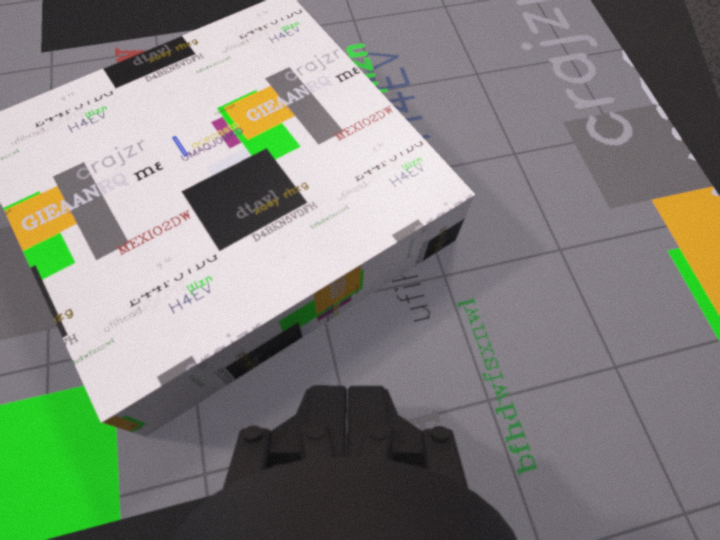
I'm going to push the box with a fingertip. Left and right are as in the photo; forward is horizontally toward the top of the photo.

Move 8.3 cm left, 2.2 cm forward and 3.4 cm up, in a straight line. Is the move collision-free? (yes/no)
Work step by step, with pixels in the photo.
Path of the gripper's tip: (347, 418) to (5, 301)
Height above the table: 1.0 cm to 4.4 cm
After 2.7 cm, a finger hits the box at (214, 357).
Answer: no
